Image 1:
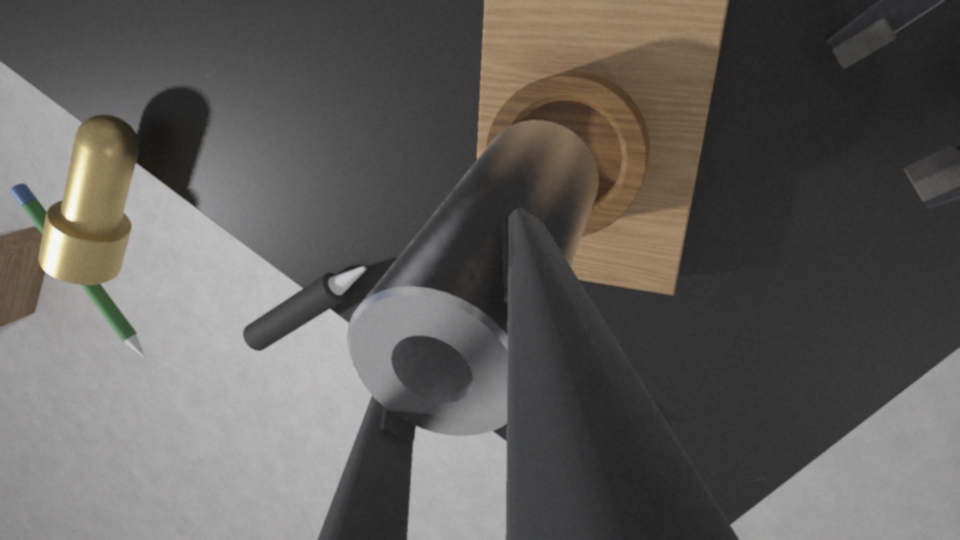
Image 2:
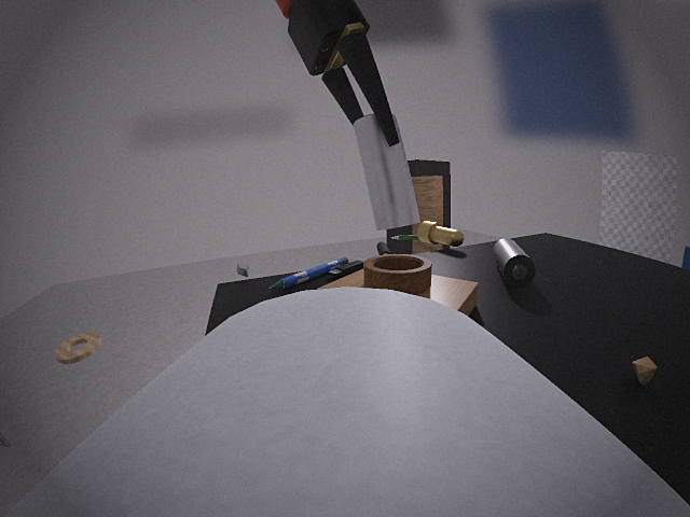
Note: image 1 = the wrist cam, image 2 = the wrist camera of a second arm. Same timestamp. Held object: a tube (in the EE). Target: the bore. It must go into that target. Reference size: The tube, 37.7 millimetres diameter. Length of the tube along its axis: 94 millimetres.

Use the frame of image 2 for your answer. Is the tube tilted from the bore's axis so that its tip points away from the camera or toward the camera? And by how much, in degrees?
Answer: Toward, 5.3 degrees
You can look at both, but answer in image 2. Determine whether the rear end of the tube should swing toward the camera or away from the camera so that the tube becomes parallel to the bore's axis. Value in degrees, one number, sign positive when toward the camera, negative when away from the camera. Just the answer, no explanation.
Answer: 5.3
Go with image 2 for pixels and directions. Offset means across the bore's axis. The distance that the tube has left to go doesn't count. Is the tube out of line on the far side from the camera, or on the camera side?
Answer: On the far side from the camera, 1.5 mm.
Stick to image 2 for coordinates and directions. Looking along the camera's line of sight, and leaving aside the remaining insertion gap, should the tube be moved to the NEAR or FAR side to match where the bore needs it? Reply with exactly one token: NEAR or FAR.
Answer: NEAR
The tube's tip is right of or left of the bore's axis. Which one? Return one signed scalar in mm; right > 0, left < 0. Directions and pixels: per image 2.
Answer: 0.8
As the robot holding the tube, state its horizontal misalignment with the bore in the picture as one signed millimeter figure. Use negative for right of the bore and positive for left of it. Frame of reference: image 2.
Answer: -0.8 mm
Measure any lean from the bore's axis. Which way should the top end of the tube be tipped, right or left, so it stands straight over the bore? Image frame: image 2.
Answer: It should be tipped right.
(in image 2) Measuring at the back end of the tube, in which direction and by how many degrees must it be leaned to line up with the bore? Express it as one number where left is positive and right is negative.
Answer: -10.4°
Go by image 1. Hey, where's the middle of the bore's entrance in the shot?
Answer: (562, 160)
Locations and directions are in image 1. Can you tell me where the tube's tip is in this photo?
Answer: (539, 177)
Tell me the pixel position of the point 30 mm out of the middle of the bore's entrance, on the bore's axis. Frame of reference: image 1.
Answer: (544, 177)
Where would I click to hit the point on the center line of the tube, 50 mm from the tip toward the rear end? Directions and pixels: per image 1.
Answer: (494, 257)
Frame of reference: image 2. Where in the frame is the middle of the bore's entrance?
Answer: (397, 262)
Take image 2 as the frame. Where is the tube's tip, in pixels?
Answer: (398, 225)
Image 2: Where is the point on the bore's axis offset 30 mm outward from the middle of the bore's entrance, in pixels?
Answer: (397, 227)
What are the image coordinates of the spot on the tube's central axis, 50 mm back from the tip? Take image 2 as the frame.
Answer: (385, 167)
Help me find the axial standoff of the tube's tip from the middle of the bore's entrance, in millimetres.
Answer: 31.2 mm
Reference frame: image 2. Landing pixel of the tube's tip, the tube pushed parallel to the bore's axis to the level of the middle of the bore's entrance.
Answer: (398, 261)
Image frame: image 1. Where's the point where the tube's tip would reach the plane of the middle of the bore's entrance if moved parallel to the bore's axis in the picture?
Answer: (557, 160)
